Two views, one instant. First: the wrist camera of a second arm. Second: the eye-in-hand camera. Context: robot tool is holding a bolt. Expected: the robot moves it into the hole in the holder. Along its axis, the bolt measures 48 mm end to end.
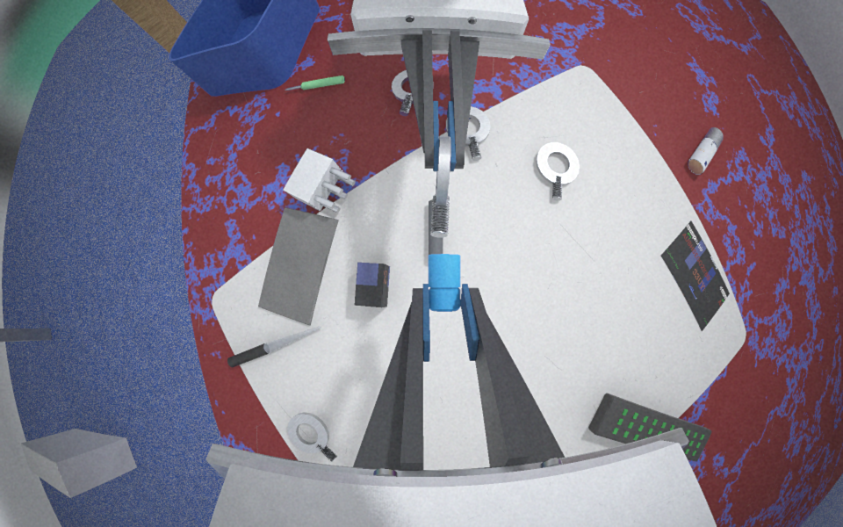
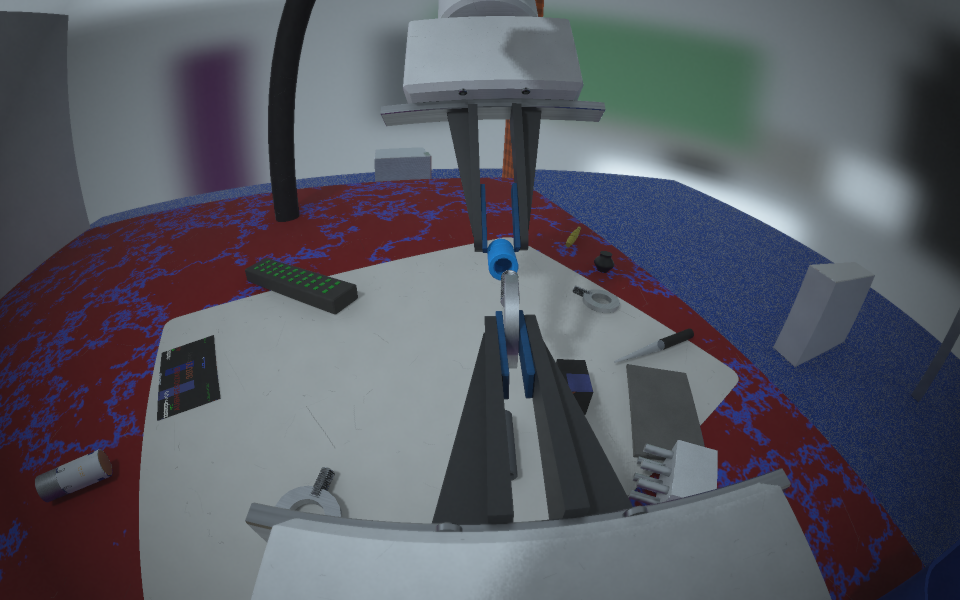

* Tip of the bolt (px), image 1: (439, 235)
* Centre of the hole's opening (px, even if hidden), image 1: (444, 254)
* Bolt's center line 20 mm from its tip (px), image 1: (441, 193)
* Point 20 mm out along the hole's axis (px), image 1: (444, 209)
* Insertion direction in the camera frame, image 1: [0.00, 1.00, -0.03]
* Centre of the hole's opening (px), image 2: (503, 267)
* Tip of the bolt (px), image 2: (509, 276)
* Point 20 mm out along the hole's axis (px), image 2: (506, 284)
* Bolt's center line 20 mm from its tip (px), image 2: (510, 304)
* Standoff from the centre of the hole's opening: 9 mm
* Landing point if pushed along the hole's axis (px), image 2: (508, 269)
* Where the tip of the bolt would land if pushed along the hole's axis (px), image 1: (439, 254)
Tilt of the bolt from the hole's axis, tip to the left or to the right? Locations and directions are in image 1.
Left
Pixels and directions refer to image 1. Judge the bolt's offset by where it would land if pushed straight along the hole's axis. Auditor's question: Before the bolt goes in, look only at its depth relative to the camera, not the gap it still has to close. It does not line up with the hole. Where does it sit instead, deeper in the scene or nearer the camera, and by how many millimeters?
Deeper in the scene, 1 mm
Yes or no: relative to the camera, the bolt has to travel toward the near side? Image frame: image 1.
Yes
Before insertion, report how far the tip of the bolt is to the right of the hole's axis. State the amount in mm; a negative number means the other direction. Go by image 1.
-2
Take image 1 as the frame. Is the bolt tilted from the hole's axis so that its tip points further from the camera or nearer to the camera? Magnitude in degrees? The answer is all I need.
11.4 degrees nearer
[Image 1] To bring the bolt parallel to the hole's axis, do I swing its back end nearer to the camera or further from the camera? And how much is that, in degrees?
11.4 degrees nearer
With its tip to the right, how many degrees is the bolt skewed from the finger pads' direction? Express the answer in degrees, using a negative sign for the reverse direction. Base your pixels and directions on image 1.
-3.8
